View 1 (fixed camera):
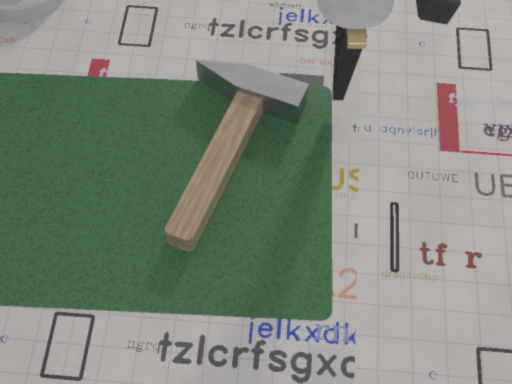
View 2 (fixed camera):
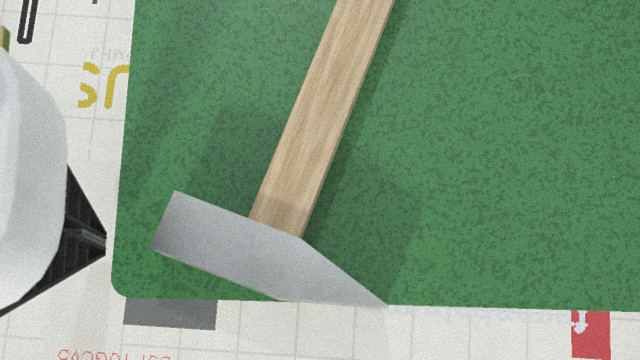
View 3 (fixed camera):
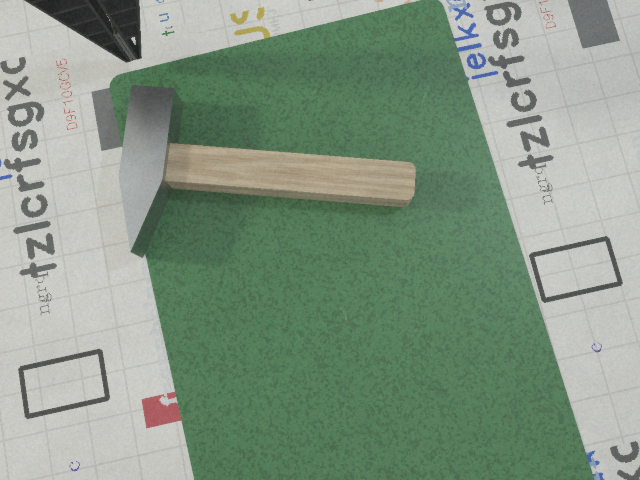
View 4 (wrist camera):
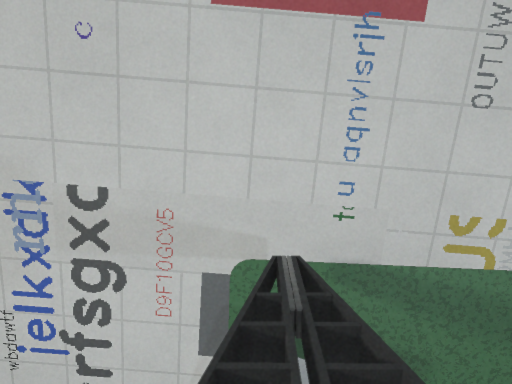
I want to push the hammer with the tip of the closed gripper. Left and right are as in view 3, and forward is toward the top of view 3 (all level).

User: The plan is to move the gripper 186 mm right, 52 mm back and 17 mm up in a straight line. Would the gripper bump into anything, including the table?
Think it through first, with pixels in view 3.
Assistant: Path of the gripper's tip: (132, 54) to (430, 122)
Height above the table: 14 mm to 30 mm
Nothing is in the way.
Answer: No
